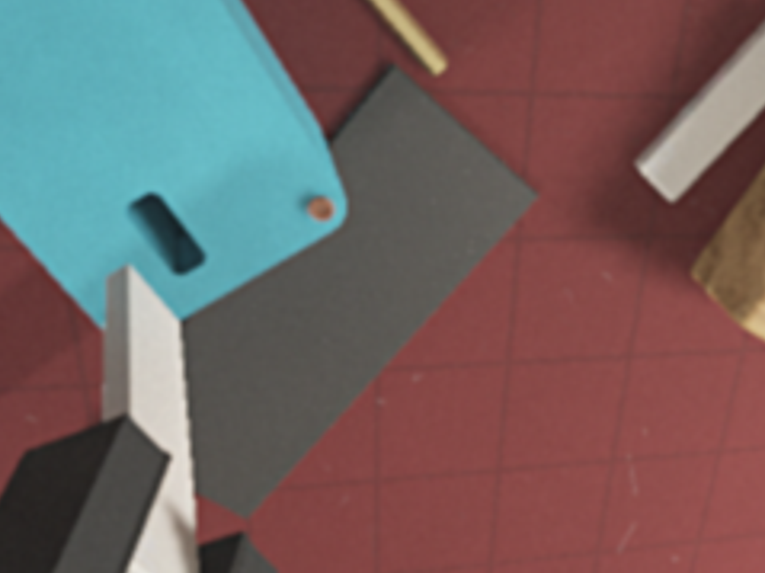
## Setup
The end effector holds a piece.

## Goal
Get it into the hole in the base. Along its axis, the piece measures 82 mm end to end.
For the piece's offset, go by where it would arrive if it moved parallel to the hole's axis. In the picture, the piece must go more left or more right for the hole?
More right

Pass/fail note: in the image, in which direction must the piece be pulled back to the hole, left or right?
Right

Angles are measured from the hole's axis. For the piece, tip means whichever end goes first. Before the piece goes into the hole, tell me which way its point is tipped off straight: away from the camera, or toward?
Toward

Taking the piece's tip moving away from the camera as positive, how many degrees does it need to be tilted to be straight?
2°

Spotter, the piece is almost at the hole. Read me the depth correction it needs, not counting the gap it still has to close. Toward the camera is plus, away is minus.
+2 mm

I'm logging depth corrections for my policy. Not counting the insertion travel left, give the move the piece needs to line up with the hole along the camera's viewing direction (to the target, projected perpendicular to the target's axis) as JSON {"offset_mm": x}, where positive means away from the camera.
{"offset_mm": -2}

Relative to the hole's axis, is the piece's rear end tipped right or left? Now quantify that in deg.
1° right
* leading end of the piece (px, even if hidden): (143, 299)
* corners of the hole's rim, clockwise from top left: (119, 208), (155, 187), (211, 260), (177, 280)
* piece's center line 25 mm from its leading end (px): (145, 369)
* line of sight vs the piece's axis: 27°
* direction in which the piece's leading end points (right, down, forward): [-0.30, -0.61, 0.74]
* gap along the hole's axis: 27 mm
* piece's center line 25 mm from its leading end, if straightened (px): (141, 365)
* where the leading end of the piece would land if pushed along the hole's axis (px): (144, 241)
